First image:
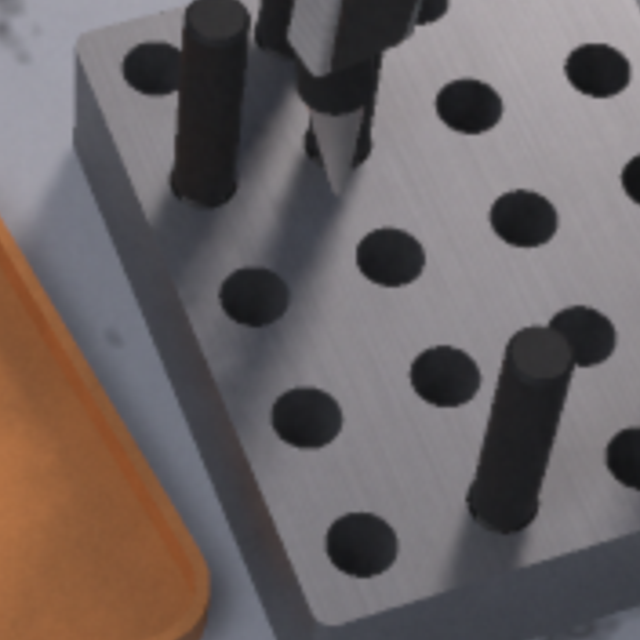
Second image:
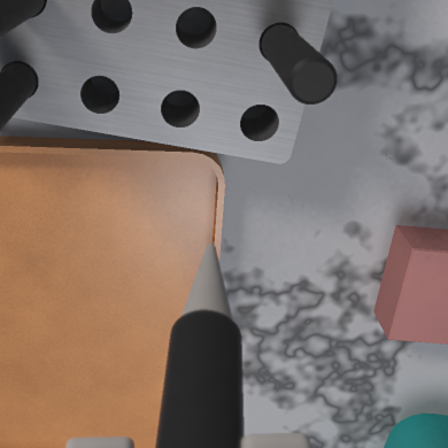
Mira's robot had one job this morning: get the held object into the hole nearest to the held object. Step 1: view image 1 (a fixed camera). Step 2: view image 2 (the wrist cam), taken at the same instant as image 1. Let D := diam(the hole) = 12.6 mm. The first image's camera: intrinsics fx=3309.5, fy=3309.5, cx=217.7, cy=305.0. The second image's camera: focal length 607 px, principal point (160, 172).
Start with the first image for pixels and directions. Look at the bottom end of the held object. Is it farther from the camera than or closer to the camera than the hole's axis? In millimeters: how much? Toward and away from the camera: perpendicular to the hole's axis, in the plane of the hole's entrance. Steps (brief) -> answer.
The first image: leading end at (338, 189), hole at (306, 417)
The second image: leading end at (210, 248), hole at (180, 109)
Let g be the gap along the axis, d the offset away from the first image's camera, and s the offset to the right in the first image
s ≈ -0.2 mm
In the first image it looks 34.7 mm out along the axis: 0.5 g + 0.87 d = 34.7
In the second image it looks 27.5 mm out along the axis: 0.28 g - 0.62 d - 0.73 s = 27.5
Solving: g = 81.8 mm, d = -7.2 mm
So: 7.2 mm closer

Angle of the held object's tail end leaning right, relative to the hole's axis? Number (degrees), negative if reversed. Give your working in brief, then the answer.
Leading end at (338, 189)
20 mm back along its center line: (336, 110)
If it were straight, that would be at (349, 114)
The difference has a component of 14.1 px left
At about 6.87 px/mm, that's 14.1 / 6.87 = 2.1 mm
Its tail end leans asin(2.1 / 20) = 6° that way, so its leading end points right
So: -6

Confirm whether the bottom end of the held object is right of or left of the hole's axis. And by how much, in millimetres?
0.2 mm left

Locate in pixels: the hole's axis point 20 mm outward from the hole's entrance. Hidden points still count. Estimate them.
(315, 359)

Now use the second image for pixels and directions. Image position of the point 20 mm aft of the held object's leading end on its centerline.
(207, 313)

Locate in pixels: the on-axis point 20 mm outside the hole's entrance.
(180, 128)

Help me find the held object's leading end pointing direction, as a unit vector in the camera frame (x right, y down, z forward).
[0.10, -0.44, 0.89]

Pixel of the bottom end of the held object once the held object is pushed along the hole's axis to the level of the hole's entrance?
(197, 122)

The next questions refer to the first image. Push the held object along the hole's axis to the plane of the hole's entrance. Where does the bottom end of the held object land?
(300, 453)

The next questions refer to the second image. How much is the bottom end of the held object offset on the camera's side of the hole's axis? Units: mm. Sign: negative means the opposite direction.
-5.0

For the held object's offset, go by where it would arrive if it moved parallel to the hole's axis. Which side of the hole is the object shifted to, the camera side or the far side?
The far side, 5.0 mm.

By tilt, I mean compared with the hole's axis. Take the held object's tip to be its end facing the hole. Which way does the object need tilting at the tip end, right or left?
Left

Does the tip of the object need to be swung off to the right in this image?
No.
